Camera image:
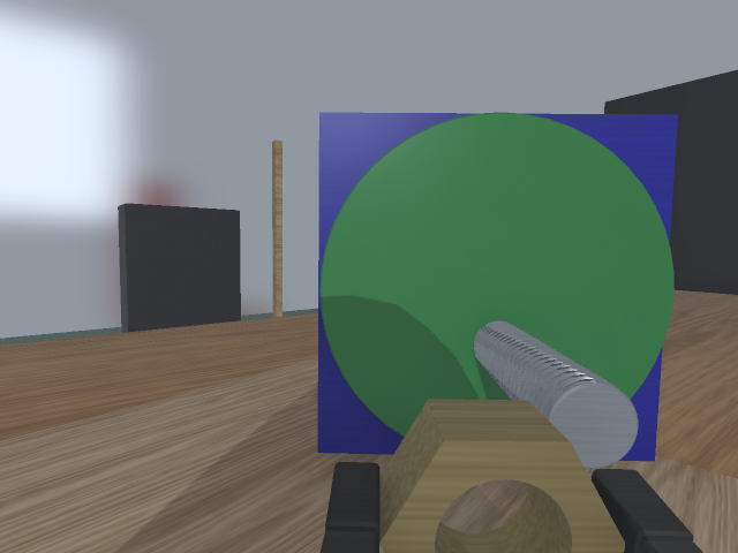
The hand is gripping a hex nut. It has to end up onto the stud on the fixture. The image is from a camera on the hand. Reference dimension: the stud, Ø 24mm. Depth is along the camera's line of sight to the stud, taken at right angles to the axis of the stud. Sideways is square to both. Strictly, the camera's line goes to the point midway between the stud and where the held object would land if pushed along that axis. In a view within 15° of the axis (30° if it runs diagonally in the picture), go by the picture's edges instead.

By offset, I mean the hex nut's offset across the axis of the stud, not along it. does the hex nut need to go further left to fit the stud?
no
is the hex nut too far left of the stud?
yes
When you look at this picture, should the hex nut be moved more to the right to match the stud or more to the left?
right
